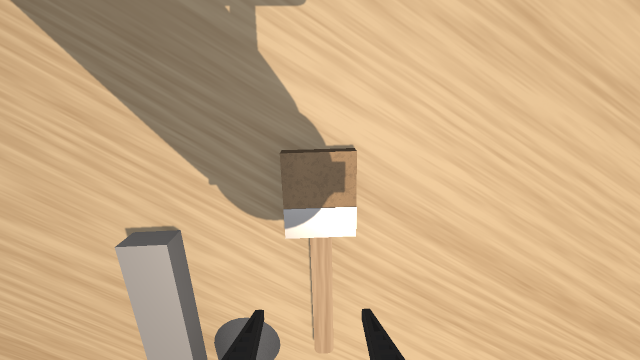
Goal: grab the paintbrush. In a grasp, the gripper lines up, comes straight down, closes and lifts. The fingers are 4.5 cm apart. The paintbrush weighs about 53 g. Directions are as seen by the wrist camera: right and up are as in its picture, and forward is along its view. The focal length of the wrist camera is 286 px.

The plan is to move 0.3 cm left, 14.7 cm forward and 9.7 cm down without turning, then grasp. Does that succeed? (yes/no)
yes

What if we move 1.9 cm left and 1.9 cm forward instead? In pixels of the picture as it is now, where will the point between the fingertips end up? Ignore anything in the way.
[278, 296]

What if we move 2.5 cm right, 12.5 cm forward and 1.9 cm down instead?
[343, 269]
